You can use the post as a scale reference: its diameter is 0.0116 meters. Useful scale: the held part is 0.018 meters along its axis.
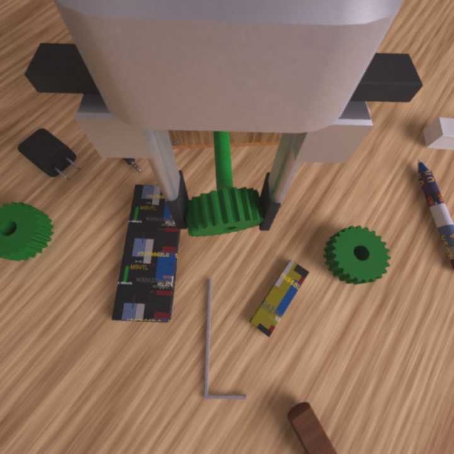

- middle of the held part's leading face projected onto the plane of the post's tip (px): (220, 177)
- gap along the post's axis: 15.0 mm
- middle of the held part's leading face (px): (221, 200)
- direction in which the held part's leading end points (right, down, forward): [-0.18, -0.97, 0.15]
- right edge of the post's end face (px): (233, 188)
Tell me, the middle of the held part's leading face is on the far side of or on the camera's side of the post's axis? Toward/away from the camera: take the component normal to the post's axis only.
camera's side
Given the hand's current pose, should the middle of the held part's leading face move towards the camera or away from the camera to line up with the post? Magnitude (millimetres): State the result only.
away, 15.8 mm
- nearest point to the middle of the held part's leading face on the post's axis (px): (226, 209)
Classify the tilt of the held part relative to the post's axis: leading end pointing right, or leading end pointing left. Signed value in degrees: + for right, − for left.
-6
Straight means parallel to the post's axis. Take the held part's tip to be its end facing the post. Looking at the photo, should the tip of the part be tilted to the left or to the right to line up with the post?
To the right.
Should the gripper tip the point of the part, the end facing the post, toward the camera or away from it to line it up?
Away from it
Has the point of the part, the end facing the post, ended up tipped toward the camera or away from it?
Toward the camera
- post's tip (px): (224, 189)
